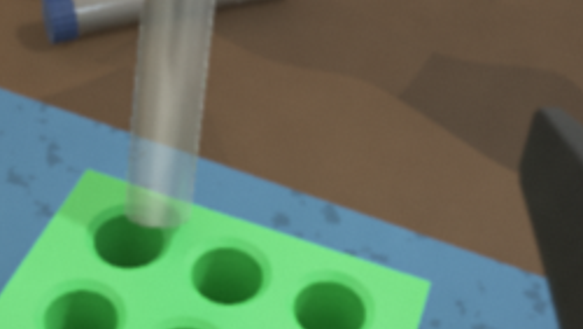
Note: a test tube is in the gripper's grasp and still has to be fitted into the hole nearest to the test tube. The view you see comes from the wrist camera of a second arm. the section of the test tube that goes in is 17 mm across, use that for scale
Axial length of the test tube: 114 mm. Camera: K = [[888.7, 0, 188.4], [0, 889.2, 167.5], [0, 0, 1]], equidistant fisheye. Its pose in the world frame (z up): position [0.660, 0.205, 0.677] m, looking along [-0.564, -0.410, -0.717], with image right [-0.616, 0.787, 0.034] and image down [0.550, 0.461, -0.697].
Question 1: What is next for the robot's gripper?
Tilt the test tube's top 5 degrees left and 26 degrees toward the camera, pivoting on its tip. Move the test tube 7 mm left and 4 mm toward the camera. Then slide it straight in.
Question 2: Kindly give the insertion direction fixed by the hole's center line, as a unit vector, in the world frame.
[0.00, 0.00, -1.00]
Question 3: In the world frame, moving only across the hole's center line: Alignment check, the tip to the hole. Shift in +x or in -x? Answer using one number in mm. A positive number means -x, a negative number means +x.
-7
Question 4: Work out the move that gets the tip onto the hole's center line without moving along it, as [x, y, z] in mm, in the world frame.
[7.4, -3.3, 0.0]
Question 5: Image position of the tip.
(156, 216)
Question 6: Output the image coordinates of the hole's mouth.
(128, 236)
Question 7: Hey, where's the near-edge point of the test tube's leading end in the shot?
(158, 229)
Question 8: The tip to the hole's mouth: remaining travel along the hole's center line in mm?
3 mm
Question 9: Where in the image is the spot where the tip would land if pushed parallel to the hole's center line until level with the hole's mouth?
(156, 225)
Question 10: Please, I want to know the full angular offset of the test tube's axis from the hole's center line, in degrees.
26 degrees
